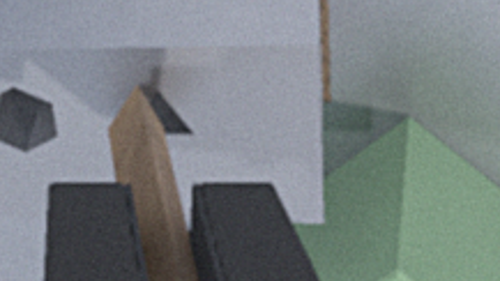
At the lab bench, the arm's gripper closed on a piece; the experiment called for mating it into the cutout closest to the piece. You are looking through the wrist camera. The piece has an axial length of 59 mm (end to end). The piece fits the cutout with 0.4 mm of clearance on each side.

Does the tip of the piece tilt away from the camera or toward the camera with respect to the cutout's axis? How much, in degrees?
Away, 14.3 degrees
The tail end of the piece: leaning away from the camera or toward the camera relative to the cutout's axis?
Toward
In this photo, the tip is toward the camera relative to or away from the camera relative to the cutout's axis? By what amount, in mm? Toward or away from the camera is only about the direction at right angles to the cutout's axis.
Toward, 1.3 mm
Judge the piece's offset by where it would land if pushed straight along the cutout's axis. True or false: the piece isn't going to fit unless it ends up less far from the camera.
False
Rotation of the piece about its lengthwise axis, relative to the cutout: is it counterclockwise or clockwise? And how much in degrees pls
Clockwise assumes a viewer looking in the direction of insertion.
Clockwise, 7.5 degrees
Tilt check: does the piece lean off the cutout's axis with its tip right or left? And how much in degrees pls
Left, 9.6 degrees
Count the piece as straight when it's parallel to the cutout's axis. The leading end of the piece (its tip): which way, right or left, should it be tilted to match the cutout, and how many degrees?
Right, 9.6°
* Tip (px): (136, 113)
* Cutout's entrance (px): (160, 120)
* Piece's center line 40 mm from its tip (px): (164, 251)
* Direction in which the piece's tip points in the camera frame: [0.00, -0.35, 0.94]
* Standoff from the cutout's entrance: 1.3 mm
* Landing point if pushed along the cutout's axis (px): (137, 108)
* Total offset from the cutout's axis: 4.1 mm
